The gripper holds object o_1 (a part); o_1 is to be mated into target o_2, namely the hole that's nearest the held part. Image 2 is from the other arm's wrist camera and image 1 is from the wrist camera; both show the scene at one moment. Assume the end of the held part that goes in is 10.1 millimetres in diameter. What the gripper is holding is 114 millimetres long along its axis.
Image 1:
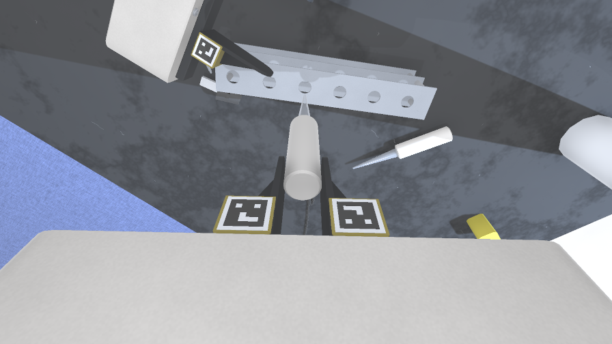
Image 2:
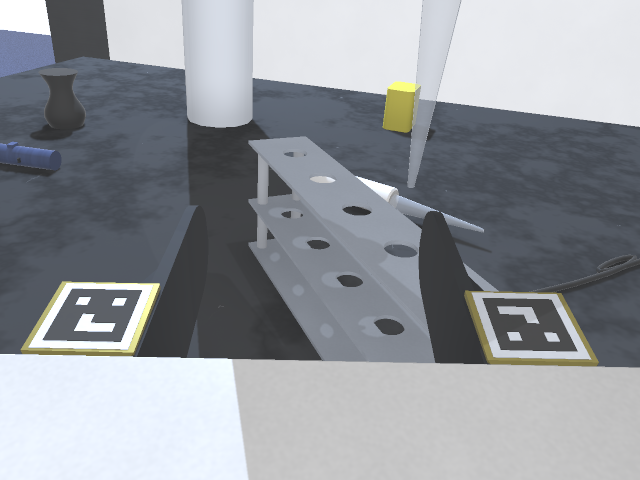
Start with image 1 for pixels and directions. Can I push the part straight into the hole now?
Yes. It's lined up and straight, so guide it straight in.
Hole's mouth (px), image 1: (304, 87)
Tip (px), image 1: (304, 95)
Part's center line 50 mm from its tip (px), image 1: (304, 124)
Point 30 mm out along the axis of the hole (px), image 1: (304, 100)
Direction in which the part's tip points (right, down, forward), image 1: [0.00, -0.58, 0.81]
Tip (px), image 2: (410, 186)
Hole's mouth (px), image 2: (401, 248)
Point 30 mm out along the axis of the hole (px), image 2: (415, 157)
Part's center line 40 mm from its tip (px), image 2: (434, 43)
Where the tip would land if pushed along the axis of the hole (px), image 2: (400, 248)
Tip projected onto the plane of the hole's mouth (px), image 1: (304, 87)
